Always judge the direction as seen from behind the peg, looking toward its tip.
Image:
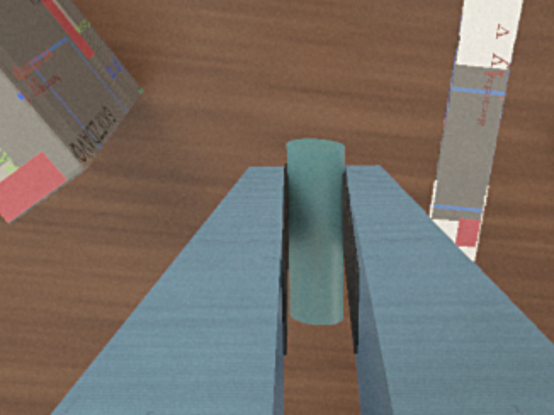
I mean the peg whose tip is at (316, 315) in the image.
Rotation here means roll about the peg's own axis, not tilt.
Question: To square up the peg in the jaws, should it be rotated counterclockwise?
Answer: yes
